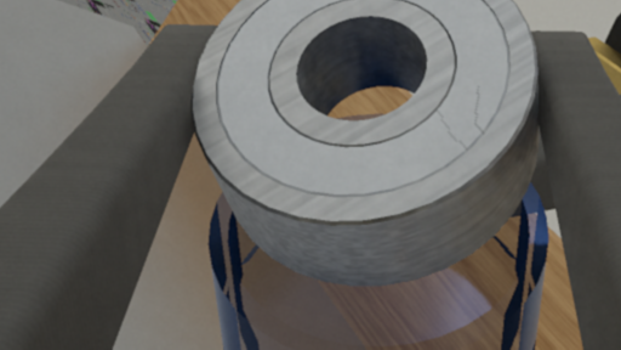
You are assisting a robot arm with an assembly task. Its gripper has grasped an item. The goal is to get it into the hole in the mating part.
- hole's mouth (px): x=379, y=219
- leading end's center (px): x=378, y=135
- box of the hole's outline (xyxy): [227, 124, 529, 345]
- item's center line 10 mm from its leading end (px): x=364, y=79
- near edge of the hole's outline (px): x=380, y=346
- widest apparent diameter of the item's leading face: 319 px
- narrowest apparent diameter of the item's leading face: 264 px
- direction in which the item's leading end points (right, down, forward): [0.12, 0.67, 0.73]
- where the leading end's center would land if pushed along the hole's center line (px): x=379, y=219
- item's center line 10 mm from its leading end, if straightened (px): x=378, y=60
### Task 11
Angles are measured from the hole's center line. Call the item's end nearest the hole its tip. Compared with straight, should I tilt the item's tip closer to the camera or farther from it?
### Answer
Closer to the camera.
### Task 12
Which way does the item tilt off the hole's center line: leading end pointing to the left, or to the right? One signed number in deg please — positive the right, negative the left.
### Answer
8
